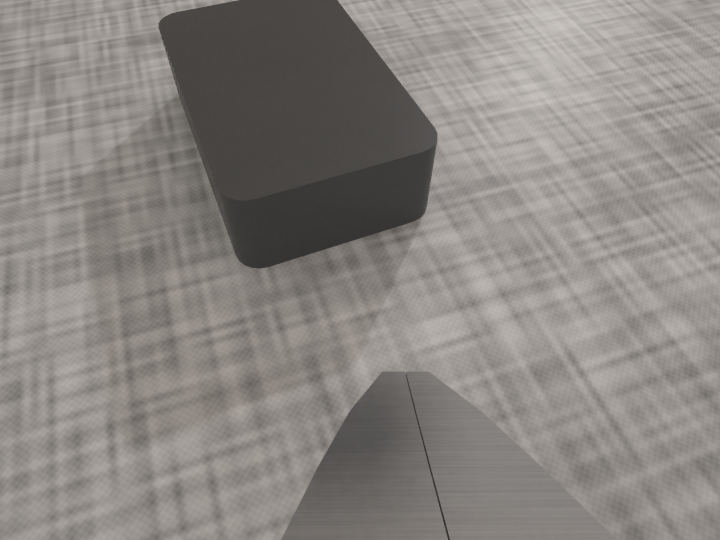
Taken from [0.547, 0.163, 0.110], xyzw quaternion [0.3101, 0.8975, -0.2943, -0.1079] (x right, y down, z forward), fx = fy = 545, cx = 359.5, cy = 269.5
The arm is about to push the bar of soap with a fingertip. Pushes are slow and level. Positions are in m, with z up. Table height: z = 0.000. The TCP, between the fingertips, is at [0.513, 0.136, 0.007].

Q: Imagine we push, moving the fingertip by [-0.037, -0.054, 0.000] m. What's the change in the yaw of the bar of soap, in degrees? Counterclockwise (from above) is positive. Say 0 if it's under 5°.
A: 10

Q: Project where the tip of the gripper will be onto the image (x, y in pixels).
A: [376, 175]

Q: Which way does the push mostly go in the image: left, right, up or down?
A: up

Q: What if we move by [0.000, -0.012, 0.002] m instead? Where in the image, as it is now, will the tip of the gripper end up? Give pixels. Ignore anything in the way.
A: [364, 360]

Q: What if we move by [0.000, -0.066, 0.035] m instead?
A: [199, 93]

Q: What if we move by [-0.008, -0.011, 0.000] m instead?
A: [395, 347]
